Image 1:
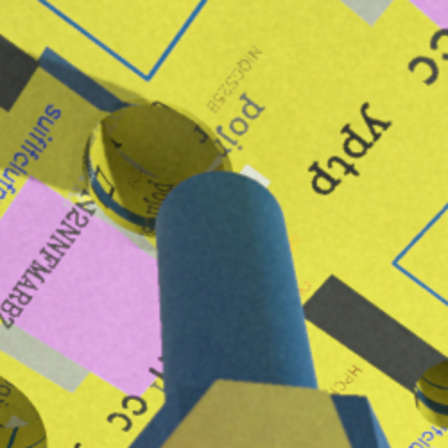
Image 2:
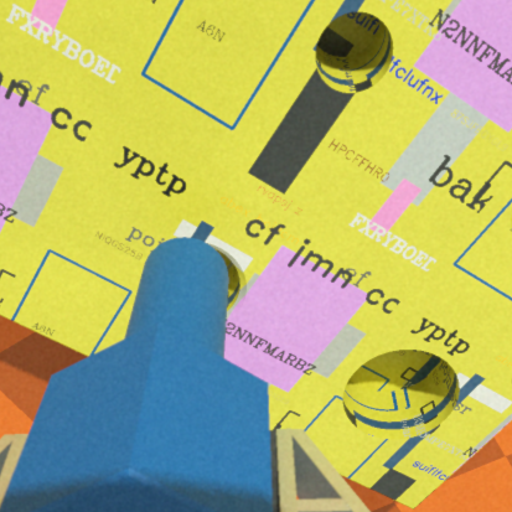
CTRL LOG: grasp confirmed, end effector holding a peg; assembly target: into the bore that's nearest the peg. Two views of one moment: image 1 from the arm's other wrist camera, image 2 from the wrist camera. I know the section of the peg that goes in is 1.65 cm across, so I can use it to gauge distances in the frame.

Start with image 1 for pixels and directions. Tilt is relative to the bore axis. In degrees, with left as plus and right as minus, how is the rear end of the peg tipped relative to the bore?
-9°
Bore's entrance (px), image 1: (152, 178)
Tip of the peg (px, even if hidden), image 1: (220, 223)
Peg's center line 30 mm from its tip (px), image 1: (236, 356)
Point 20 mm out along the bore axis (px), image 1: (130, 254)
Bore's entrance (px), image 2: (194, 288)
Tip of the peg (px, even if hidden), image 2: (186, 274)
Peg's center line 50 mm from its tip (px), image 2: (164, 407)
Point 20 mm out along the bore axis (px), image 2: (190, 343)
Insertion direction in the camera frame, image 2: [0.01, -0.68, 0.73]
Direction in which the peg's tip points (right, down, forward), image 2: [0.02, -0.56, 0.83]
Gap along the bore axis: 11.3 mm
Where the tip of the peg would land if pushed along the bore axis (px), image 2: (188, 245)
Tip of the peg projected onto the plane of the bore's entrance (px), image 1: (228, 182)
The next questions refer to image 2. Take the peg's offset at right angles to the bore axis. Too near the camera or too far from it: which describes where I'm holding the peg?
Too near the camera.
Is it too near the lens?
Yes
